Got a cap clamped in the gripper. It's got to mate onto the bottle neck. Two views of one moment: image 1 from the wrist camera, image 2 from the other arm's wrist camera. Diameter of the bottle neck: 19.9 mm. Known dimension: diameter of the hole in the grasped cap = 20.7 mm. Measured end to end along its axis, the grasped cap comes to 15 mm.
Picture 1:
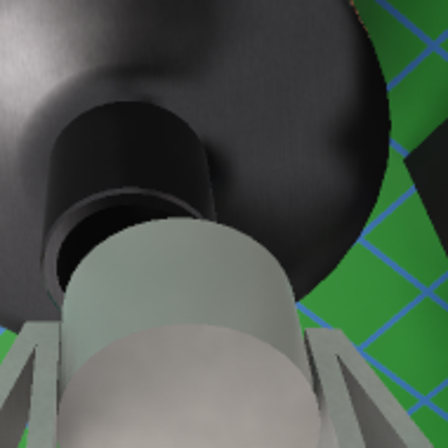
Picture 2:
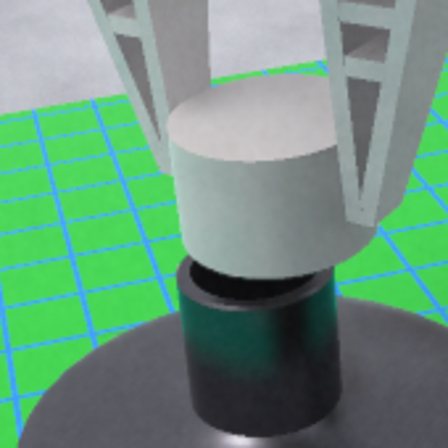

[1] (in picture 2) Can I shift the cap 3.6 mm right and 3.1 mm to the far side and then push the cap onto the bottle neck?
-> Not yet. That move goes the wrong way. Move the cap 3.6 mm left and 3.1 mm to the far side. Then push it straight on.
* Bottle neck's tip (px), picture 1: (131, 268)
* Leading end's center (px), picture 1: (178, 312)
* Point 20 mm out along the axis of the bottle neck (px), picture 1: (135, 408)
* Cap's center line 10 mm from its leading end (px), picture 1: (184, 386)
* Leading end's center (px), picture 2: (280, 228)
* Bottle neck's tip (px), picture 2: (254, 265)
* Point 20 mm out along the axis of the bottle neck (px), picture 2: (240, 119)
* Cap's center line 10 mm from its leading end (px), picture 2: (272, 153)
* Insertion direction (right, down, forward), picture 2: [0.09, 0.90, 0.43]
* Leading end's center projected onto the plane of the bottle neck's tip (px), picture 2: (284, 275)
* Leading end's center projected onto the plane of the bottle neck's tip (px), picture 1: (174, 270)
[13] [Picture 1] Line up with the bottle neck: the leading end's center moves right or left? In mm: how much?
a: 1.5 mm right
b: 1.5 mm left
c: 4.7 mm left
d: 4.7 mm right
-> c
